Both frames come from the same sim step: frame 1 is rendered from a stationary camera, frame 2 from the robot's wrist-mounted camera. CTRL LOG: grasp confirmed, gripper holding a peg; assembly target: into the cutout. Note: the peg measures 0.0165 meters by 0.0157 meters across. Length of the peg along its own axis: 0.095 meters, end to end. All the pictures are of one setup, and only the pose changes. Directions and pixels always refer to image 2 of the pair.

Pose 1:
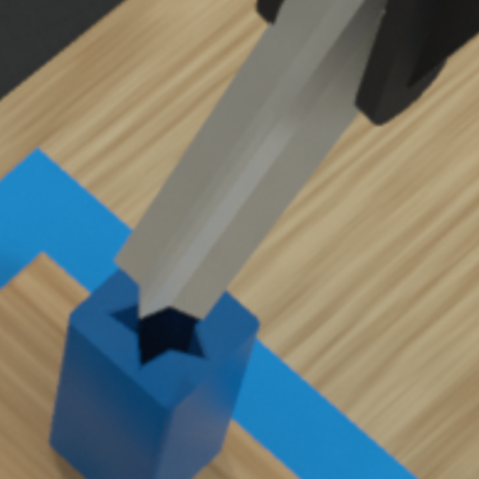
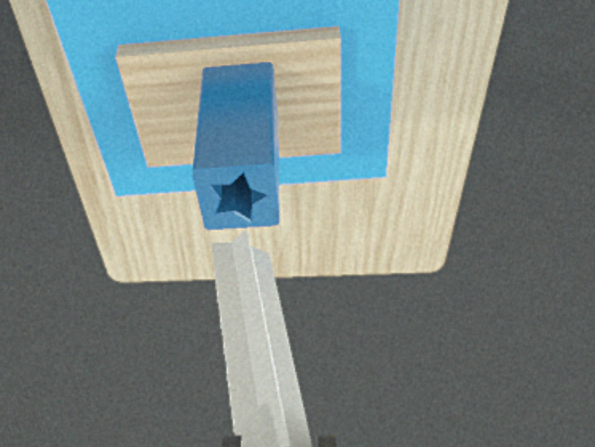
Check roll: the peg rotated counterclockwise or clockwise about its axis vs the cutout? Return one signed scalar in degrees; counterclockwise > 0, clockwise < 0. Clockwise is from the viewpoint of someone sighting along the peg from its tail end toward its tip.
-5
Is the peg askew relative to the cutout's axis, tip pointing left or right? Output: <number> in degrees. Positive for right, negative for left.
-7
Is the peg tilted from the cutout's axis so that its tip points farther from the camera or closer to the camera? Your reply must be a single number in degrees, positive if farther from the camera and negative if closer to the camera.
10
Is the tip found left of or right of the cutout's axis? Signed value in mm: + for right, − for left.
1
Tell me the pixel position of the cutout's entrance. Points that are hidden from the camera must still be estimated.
(237, 198)

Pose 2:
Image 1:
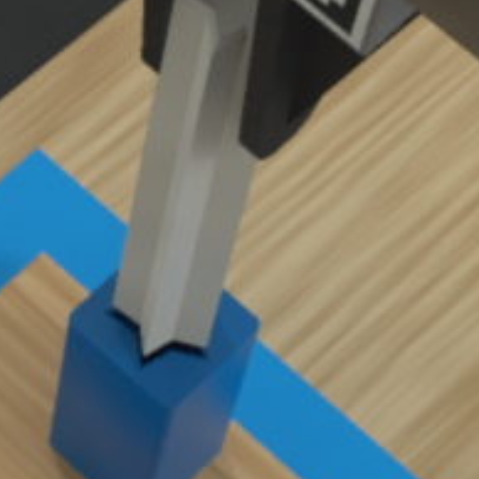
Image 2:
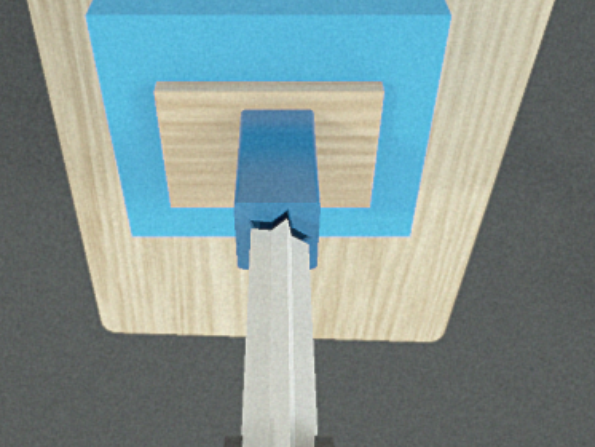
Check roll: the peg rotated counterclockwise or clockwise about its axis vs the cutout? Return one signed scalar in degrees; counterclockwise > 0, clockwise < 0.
0
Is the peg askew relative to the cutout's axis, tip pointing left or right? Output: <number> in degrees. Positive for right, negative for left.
0
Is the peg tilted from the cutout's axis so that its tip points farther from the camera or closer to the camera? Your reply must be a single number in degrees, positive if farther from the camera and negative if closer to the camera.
0
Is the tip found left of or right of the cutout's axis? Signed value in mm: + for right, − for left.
0
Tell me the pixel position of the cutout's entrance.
(277, 237)

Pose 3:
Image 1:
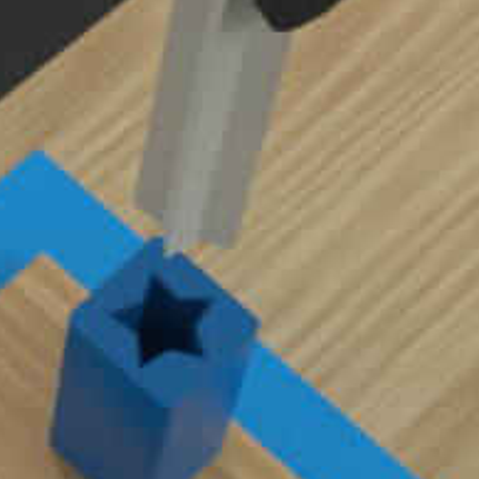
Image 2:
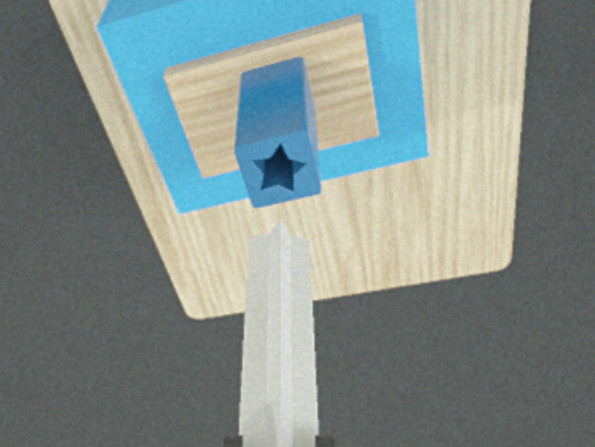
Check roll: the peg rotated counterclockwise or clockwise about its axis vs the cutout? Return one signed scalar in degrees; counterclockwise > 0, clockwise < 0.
0
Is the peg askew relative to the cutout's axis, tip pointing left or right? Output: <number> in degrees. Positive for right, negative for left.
0
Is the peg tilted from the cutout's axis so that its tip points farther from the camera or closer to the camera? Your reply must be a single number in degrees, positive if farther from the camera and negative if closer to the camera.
0
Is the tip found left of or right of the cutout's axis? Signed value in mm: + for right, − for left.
0
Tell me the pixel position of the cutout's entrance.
(278, 171)

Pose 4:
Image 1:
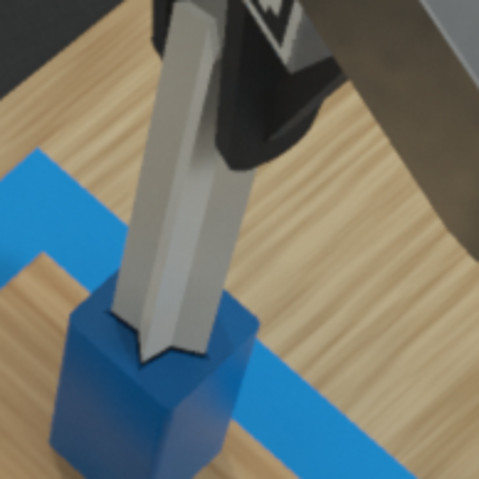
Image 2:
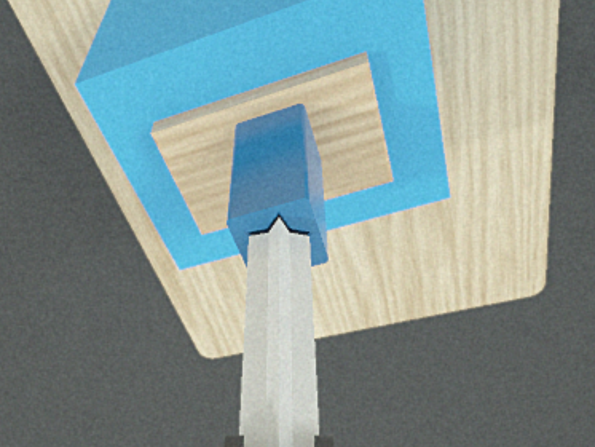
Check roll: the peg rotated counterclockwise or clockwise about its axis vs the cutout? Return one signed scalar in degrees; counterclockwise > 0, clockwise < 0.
0
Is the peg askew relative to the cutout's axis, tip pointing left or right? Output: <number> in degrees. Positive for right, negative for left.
0
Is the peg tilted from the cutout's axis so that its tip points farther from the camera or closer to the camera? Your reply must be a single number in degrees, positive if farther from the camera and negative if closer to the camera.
0
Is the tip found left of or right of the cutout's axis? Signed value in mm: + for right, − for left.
0
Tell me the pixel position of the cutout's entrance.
(278, 241)
